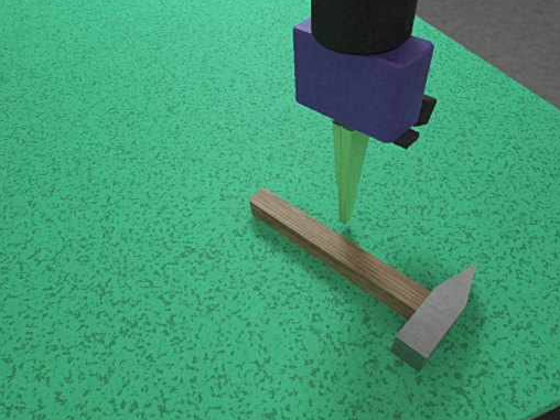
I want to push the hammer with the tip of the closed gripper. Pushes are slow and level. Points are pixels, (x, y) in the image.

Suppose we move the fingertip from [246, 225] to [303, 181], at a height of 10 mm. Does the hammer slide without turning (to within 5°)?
No
